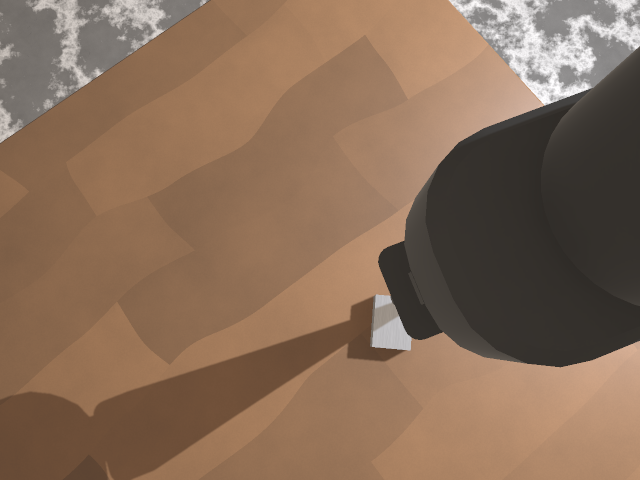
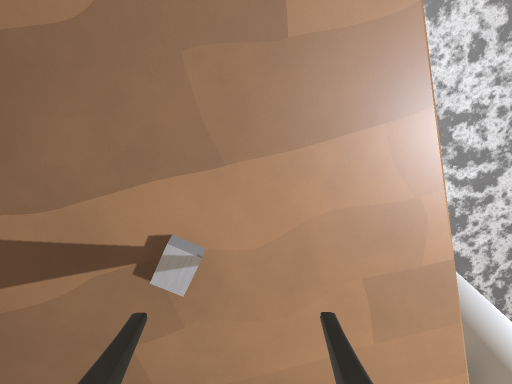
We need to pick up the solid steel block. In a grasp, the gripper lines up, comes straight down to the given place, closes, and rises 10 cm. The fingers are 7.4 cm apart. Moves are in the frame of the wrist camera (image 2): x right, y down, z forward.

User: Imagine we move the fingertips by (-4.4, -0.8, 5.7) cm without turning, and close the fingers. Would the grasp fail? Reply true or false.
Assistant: false

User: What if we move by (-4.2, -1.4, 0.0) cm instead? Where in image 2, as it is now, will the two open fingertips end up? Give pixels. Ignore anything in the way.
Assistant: (48, 282) and (221, 281)

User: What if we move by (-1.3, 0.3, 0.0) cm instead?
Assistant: (116, 322) and (289, 321)
